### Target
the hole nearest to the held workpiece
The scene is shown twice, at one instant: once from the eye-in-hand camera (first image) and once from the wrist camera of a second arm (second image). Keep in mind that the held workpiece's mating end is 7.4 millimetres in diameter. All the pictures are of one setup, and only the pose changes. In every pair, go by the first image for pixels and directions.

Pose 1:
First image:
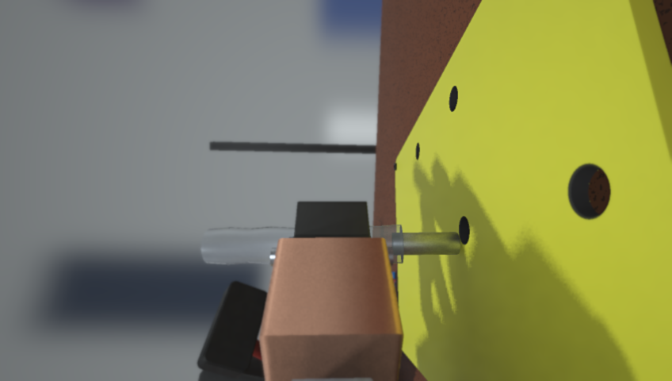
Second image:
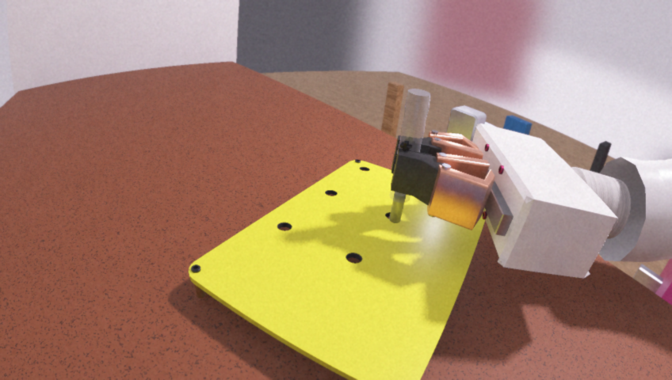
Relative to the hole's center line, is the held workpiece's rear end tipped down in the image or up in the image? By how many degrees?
Down, 2 degrees
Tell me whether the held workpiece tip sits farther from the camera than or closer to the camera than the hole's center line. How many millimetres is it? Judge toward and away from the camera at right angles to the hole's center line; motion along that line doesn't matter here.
Farther, 4.1 mm
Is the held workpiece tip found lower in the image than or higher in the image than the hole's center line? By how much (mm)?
Lower, 4.2 mm
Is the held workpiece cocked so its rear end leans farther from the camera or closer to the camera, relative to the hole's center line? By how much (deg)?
Farther, 5 degrees
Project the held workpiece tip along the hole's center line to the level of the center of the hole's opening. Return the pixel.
[459, 243]
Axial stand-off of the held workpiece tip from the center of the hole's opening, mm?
0.9 mm

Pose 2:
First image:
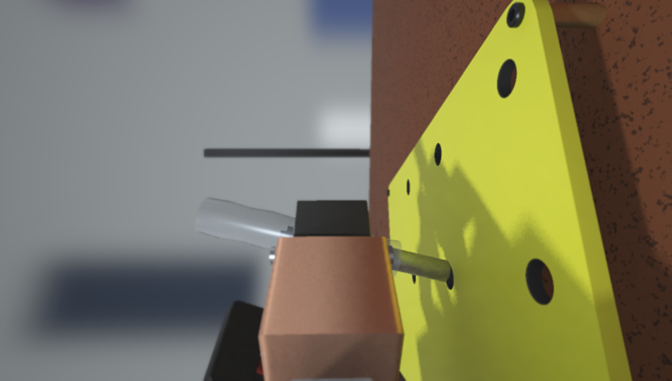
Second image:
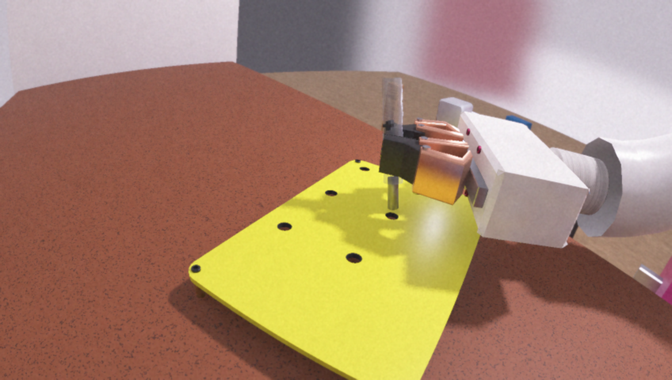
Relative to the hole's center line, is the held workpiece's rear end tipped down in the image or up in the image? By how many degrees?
Up, 13 degrees
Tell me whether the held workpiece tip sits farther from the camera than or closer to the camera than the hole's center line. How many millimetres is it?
Closer, 5.3 mm
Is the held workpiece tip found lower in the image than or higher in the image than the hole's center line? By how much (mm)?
Higher, 1.9 mm
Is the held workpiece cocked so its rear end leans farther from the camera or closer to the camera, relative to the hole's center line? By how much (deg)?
Closer, 6 degrees
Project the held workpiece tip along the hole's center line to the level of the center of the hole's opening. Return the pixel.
[453, 271]
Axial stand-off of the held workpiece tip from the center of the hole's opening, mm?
2.8 mm
